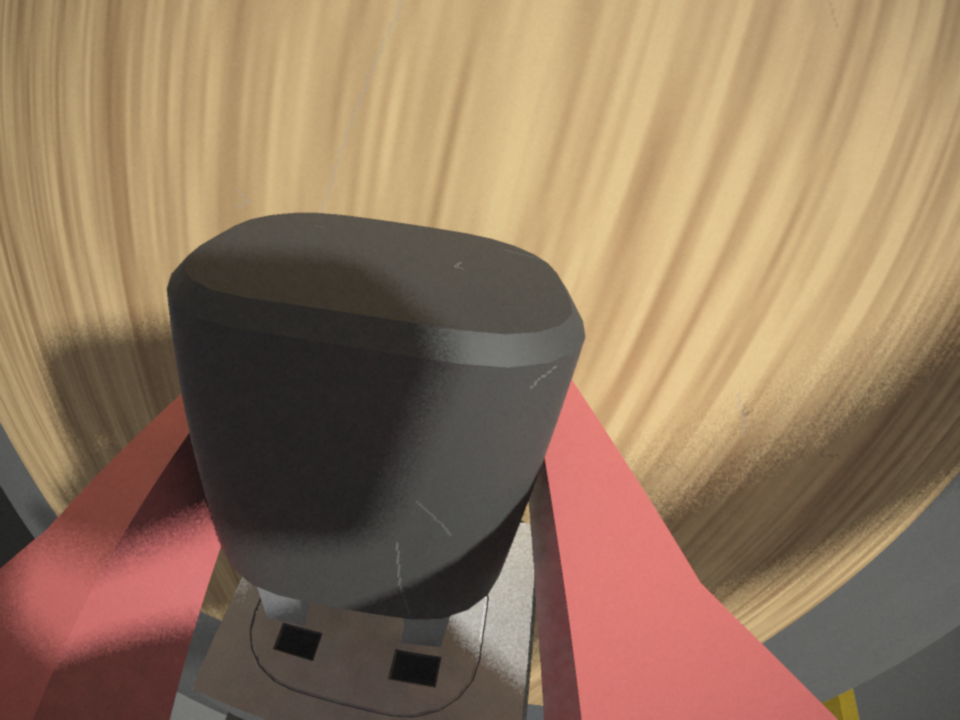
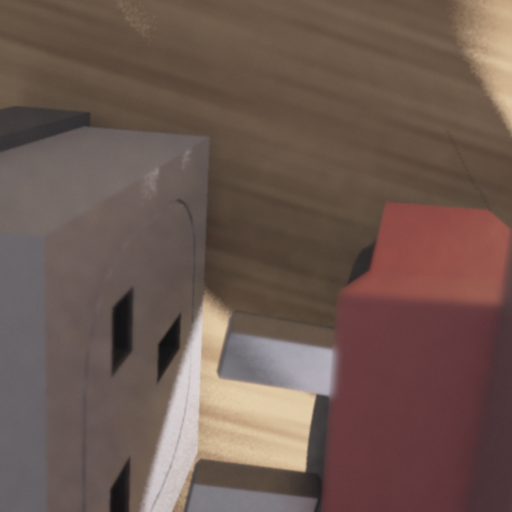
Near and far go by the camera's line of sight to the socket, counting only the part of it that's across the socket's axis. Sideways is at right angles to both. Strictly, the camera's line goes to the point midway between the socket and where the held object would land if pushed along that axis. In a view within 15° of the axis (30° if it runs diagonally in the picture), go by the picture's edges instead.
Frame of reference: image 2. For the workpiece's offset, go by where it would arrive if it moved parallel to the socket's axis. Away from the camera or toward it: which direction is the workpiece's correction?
Toward the camera.
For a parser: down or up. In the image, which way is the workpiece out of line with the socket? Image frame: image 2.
up
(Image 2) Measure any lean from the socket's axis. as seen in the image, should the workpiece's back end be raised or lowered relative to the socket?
it should be raised.
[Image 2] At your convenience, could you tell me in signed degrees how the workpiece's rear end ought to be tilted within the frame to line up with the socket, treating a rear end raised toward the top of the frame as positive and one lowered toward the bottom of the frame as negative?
+5°
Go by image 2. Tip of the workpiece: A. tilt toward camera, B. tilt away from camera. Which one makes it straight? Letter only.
B
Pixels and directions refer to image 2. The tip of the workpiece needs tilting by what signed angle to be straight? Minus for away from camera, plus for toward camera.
-10°
